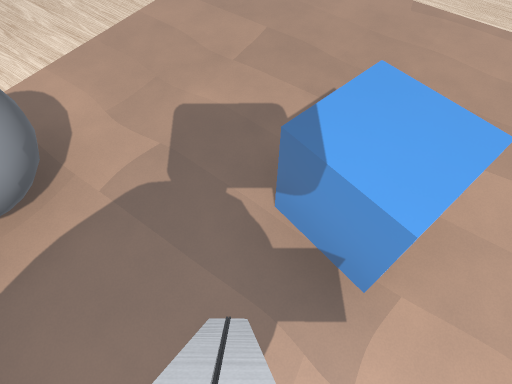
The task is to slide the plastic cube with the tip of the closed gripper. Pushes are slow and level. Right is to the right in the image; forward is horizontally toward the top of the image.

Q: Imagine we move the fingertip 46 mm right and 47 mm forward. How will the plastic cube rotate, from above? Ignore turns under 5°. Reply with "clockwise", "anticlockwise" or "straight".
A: straight

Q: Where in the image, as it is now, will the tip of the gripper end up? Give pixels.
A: (349, 201)
